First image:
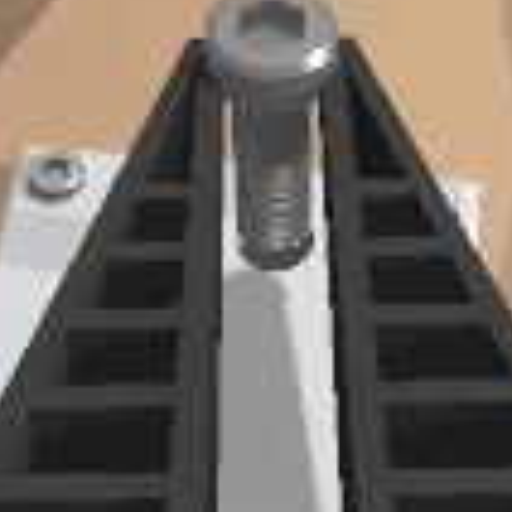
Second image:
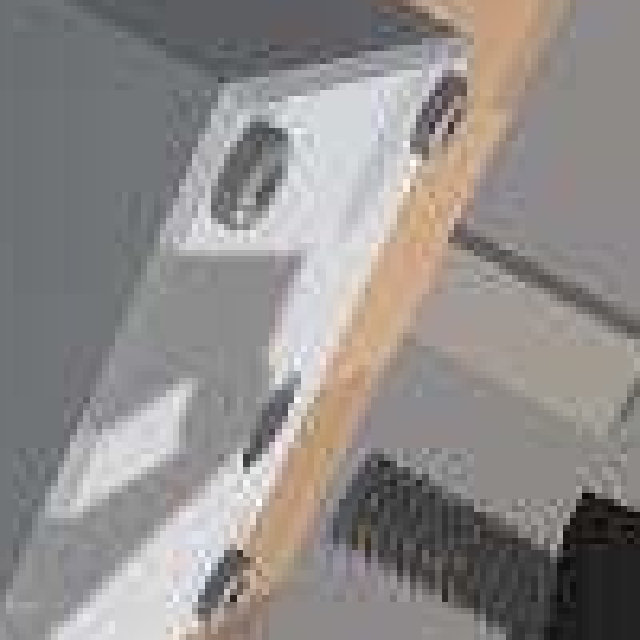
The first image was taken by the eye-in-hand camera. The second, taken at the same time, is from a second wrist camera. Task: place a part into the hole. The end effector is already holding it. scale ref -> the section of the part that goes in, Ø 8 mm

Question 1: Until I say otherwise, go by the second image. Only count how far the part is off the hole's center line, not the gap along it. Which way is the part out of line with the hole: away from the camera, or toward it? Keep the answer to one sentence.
It is out of line toward the camera.
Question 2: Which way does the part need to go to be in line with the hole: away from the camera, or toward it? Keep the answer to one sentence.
It needs to go away from the camera.
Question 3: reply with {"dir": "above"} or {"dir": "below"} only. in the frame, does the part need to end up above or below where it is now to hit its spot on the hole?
{"dir": "above"}
